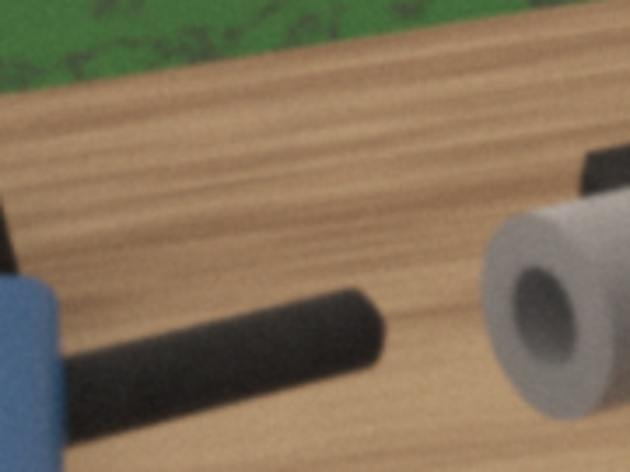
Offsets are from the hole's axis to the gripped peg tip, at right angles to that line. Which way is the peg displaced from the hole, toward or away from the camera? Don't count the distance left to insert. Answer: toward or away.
away
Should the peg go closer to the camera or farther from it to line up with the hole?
Closer
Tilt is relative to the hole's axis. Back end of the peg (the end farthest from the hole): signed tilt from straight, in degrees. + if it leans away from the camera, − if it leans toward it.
-5°
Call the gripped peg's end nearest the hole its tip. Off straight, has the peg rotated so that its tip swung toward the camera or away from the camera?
Away from the camera
